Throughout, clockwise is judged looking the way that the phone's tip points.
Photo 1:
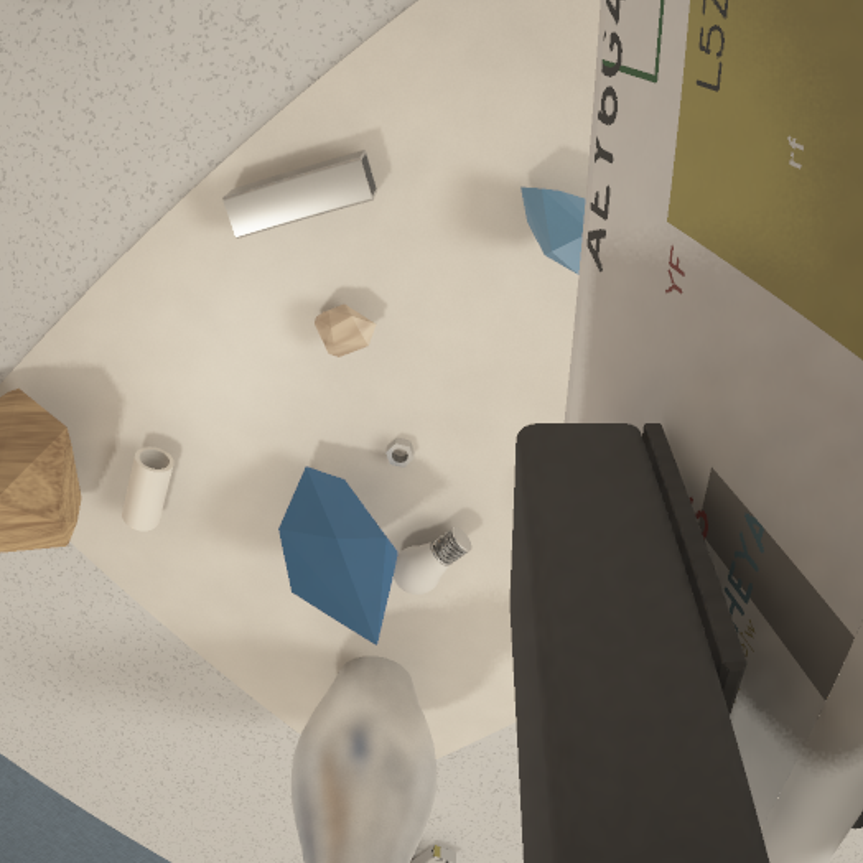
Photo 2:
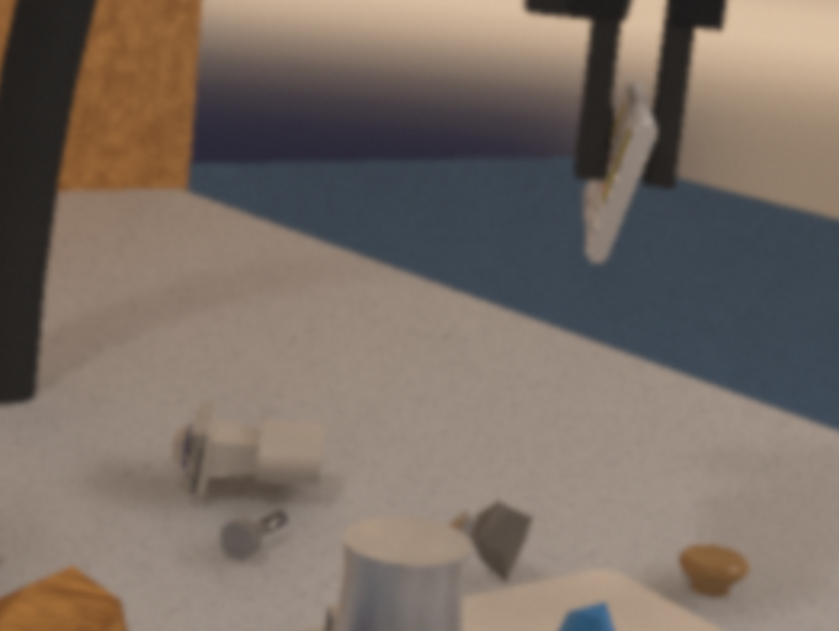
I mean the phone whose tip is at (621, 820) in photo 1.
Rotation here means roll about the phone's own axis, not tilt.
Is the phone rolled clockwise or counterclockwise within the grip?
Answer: counterclockwise
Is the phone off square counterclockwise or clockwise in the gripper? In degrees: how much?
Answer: counterclockwise, 15°
